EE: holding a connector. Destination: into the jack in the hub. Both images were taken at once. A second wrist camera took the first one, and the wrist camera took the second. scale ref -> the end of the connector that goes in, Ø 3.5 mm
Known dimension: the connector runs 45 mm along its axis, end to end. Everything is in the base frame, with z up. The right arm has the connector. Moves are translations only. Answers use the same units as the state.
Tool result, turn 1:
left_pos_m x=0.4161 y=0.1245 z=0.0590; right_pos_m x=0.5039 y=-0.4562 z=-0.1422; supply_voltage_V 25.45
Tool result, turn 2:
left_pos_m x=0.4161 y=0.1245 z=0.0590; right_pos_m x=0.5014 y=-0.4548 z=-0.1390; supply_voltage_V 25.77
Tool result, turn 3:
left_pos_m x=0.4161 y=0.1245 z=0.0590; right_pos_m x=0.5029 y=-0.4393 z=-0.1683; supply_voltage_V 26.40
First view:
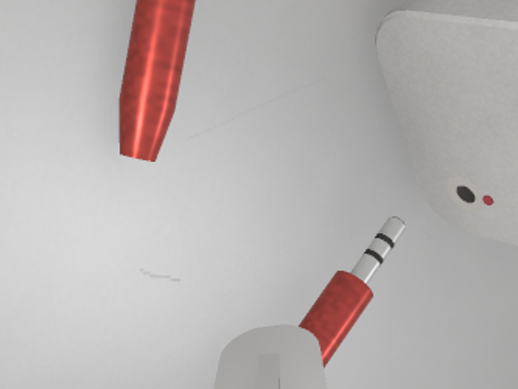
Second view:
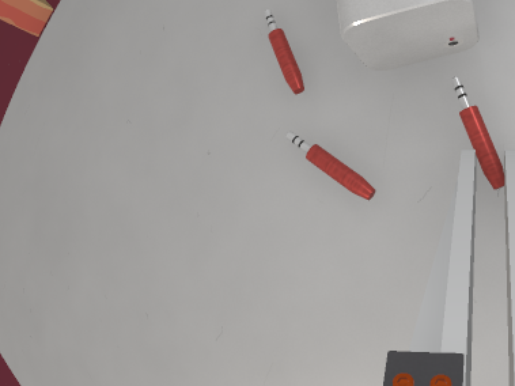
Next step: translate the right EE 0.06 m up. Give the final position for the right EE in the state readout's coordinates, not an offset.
x=0.5029 y=-0.4393 z=-0.1083
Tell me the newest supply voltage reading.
26.40 V
